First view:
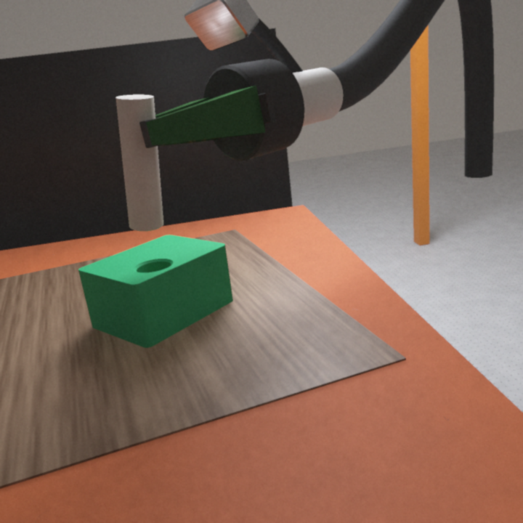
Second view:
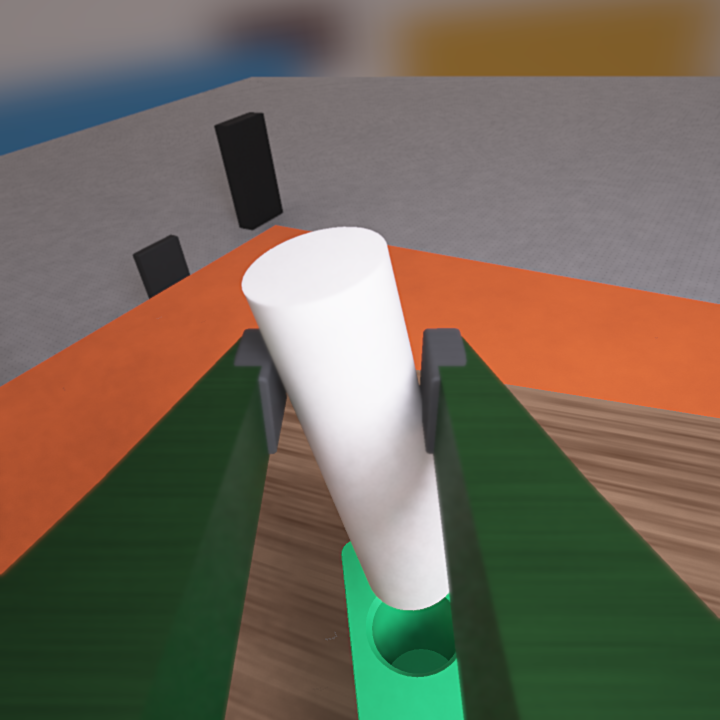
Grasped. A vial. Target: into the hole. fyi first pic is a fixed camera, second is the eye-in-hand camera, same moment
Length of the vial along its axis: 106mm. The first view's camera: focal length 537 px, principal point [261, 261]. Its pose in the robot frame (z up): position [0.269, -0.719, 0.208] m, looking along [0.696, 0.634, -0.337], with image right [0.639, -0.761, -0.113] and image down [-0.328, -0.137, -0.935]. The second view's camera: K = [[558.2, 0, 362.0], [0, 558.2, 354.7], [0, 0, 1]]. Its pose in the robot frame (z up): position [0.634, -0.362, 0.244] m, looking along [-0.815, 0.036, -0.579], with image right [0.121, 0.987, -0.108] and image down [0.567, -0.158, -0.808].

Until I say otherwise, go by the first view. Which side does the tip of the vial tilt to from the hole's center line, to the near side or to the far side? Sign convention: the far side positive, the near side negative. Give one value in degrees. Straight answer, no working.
5

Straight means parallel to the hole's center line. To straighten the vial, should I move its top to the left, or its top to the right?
Top to the left

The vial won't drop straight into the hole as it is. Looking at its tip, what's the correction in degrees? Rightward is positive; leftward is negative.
+5°

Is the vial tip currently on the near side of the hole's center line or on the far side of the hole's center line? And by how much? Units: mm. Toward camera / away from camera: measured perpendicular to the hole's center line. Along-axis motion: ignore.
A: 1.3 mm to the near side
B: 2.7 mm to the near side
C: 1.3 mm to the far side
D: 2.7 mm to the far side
C

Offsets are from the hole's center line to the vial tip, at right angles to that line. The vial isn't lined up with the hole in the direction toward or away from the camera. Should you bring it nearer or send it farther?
Nearer
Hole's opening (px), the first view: [153, 265]
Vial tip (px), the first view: [146, 226]
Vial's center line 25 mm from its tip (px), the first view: [144, 197]
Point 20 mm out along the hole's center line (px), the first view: [149, 243]
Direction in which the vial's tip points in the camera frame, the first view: [0.00, 0.92, 0.40]
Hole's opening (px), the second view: [415, 624]
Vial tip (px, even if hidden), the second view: [412, 565]
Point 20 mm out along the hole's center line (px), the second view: [412, 591]
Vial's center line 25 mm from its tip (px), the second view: [396, 516]
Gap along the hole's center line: 35.3 mm
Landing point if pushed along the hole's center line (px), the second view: [418, 627]
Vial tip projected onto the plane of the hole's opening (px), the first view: [154, 264]

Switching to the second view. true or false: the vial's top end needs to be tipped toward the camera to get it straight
false

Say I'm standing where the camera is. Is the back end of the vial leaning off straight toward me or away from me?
Toward
